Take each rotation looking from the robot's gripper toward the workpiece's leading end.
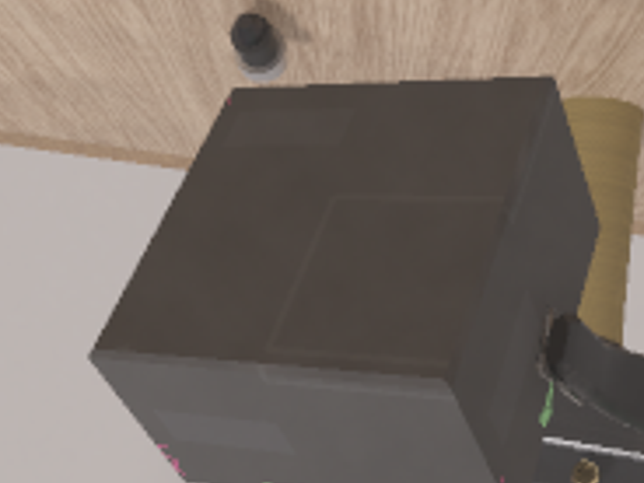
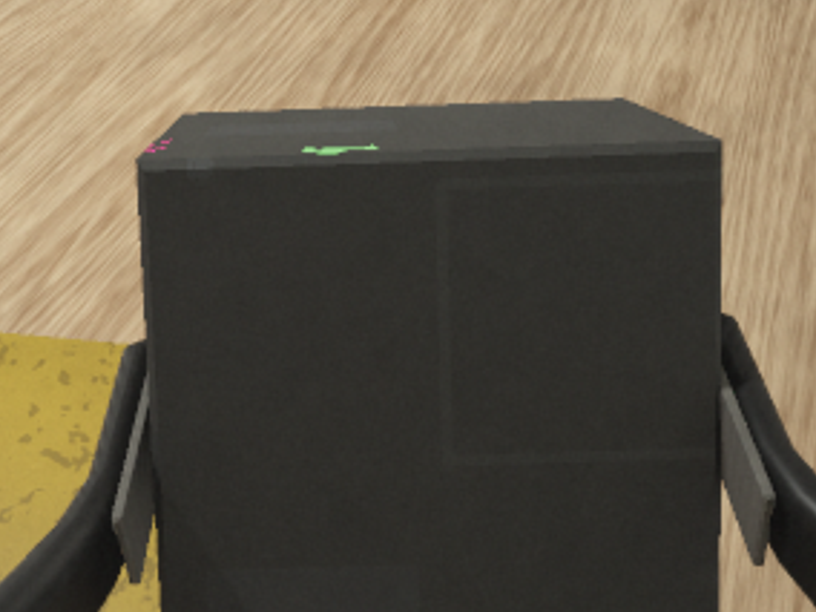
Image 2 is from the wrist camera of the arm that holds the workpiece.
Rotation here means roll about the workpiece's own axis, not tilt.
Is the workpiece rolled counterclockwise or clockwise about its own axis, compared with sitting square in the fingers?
clockwise
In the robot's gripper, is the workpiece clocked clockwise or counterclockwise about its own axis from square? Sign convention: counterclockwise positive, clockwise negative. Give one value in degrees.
-2
